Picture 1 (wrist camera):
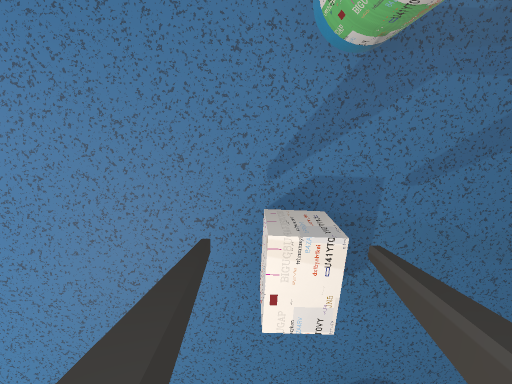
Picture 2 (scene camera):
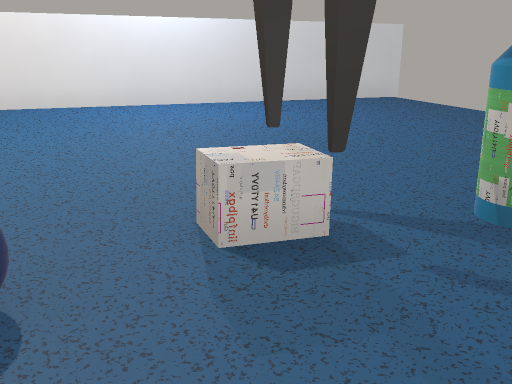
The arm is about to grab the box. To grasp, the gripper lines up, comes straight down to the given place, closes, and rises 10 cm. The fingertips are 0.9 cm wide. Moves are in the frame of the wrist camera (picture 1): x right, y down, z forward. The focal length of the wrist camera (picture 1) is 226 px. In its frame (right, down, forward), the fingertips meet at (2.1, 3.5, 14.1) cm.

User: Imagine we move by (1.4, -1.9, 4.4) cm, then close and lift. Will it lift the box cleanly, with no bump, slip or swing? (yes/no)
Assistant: yes
